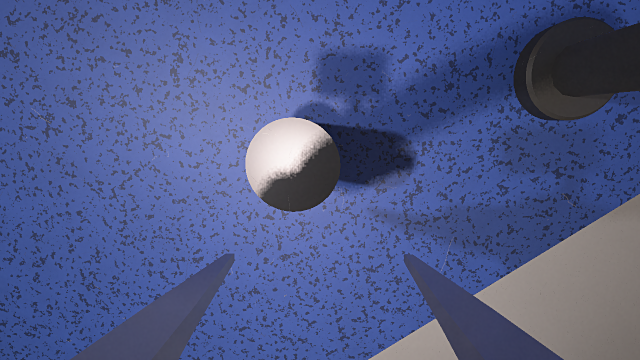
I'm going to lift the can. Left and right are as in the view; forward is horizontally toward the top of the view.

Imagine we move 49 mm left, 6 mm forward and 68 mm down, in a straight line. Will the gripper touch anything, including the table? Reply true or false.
false

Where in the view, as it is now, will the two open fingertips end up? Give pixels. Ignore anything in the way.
(194, 206) and (310, 207)

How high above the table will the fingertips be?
90 mm

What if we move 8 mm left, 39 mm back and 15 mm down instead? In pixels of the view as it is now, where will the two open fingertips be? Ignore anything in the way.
(232, 307) and (379, 307)

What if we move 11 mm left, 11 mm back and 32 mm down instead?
(233, 249) and (370, 250)

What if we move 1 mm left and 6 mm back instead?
(233, 268) and (401, 268)
